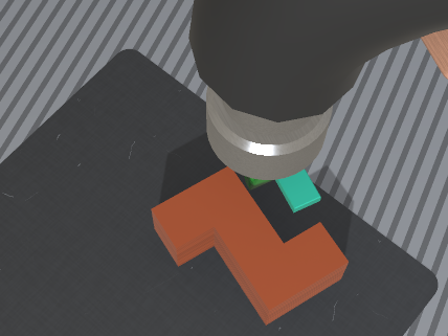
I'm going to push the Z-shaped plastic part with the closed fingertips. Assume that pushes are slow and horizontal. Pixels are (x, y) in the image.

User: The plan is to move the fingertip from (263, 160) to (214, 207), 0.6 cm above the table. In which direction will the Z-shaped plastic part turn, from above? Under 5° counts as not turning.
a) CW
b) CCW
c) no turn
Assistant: b
